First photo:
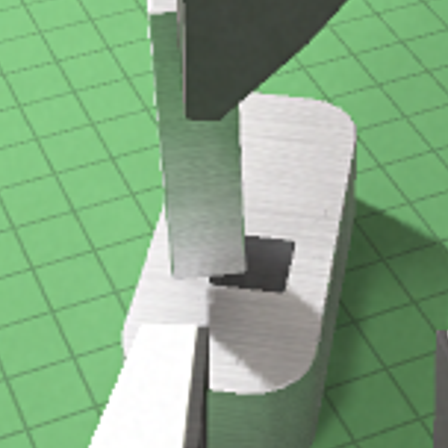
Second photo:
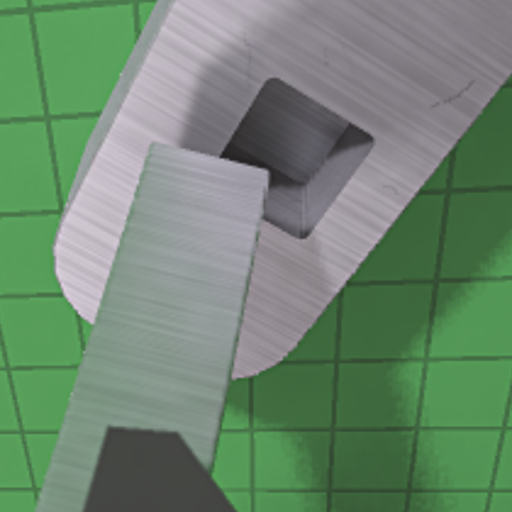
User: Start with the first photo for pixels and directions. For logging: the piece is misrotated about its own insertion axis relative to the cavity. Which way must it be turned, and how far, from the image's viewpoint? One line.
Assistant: clockwise 17 degrees
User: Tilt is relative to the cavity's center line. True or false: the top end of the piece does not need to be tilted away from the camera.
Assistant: False
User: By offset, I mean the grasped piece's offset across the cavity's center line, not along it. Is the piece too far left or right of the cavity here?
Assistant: left
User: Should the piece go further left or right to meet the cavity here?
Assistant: right
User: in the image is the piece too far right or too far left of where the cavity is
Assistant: too far left
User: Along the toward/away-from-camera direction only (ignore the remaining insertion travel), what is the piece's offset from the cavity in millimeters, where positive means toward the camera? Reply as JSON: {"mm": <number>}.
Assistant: {"mm": 4.8}
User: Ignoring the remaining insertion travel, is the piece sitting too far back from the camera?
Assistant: No.
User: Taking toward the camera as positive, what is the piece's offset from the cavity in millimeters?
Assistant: 4.8 mm
